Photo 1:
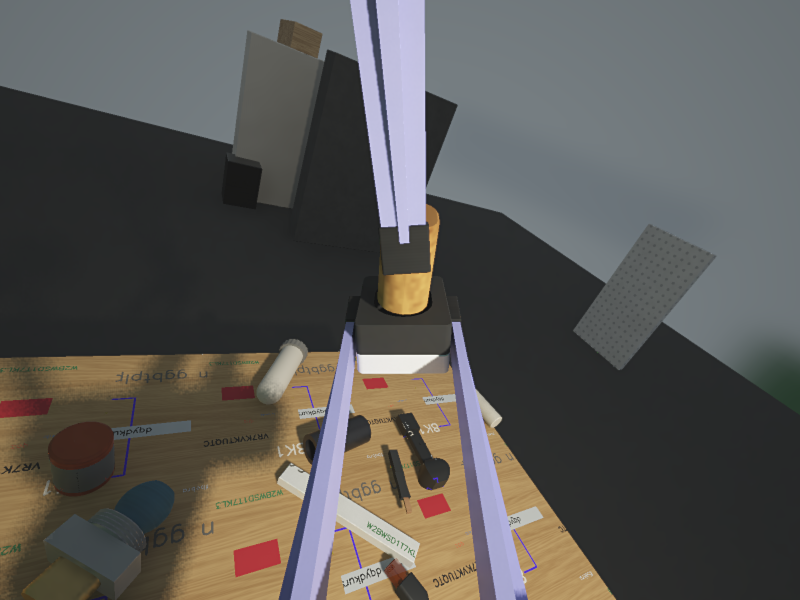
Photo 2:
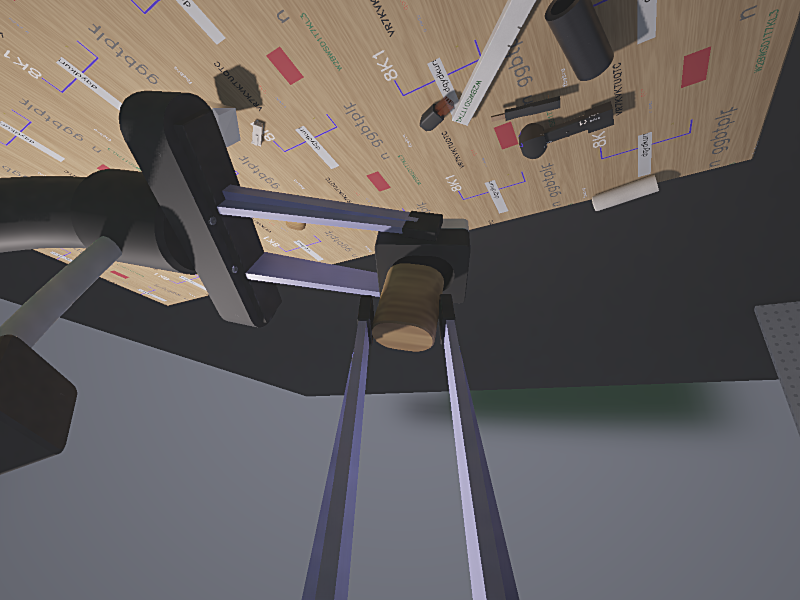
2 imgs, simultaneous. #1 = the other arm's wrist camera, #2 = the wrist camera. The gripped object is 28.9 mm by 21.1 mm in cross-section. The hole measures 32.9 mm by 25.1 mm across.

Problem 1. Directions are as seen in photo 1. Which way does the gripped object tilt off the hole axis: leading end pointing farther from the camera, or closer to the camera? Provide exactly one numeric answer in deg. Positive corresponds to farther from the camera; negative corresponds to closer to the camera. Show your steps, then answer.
Leading end at [402, 295]
10 mm back along its center line: [404, 275]
If it were straight, that would be at [402, 274]
The difference has a component of 1.1 px closer to the camera
At about 1.0 px/mm, that's 1.1 / 1.0 = 1.1 mm
Its back end leans asin(1.1 / 10) = 6° that way, so its leading end points farther from the camera
Answer: 6

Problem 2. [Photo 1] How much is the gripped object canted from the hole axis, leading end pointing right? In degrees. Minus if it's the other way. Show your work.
Leading end at [402, 295]
10 mm back along its center line: [404, 275]
If it were straight, that would be at [402, 274]
The difference has a component of 2.1 px right
At about 2.41 px/mm, that's 2.1 / 2.41 = 0.9 mm
Its back end leans asin(0.9 / 10) = 5° that way, so its leading end points left
Answer: -5

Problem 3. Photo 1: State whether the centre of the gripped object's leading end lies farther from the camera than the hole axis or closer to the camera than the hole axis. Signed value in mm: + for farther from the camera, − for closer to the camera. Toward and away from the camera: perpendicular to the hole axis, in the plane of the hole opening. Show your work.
Photo 1: leading end at [402, 295], hole at [403, 297]
Photo 2: leading end at [415, 278], hole at [421, 275]
Let g be the gap along the axis, d the offset away from photo 1's camera, and s the offset to the right in photo 1
s ≈ -0.2 mm
In photo 1 it looks 0.8 mm out along the axis: 0.88 g + 0.47 d = 0.8
In photo 2 it looks -3.1 mm across the axis (right is positive): 1.0 d + 0.05 s = -3.1
Solving: g = 2.6 mm, d = -3.1 mm
Answer: -3.1

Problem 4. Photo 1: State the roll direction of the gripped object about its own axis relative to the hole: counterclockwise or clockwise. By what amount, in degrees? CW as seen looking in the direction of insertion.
Clockwise, 1°
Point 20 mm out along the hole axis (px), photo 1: [403, 254]
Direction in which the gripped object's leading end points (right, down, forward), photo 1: [-0.09, 0.82, 0.57]
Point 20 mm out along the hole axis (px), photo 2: [420, 303]
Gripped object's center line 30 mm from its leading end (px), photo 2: [404, 325]
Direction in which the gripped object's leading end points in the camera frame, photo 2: [0.18, -0.75, 0.64]
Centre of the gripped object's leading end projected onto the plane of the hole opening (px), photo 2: [415, 275]
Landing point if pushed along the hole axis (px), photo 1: [402, 300]

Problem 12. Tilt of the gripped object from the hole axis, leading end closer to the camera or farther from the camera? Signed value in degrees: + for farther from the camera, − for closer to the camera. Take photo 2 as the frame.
-5

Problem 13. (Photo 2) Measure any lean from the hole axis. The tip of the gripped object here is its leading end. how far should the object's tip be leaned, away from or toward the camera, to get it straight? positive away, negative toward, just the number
+5°
